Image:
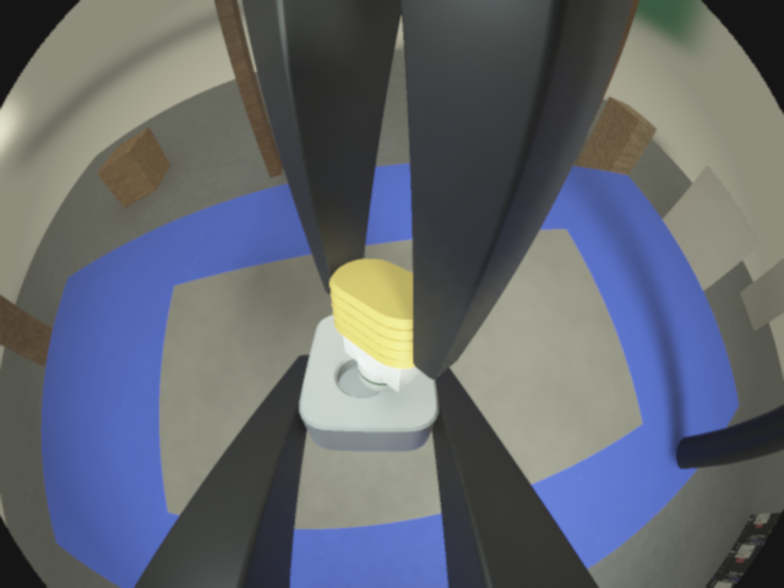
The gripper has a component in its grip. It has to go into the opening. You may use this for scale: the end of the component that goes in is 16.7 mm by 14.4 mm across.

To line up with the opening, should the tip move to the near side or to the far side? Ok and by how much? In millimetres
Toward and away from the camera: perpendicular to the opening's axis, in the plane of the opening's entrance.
0.4 mm to the far side
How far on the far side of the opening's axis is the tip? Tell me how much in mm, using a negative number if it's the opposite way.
-0.4
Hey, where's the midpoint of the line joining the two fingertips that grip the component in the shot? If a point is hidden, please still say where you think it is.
(382, 325)
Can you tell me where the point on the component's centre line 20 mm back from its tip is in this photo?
(383, 323)
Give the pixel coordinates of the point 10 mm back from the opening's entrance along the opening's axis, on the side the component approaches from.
(360, 352)
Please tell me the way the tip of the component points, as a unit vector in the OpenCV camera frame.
[-0.04, 0.77, 0.64]
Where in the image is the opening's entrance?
(361, 374)
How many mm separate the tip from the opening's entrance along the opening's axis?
1.3 mm
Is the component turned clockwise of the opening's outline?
Yes.
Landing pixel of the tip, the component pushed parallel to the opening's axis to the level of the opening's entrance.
(382, 375)
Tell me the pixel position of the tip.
(382, 372)
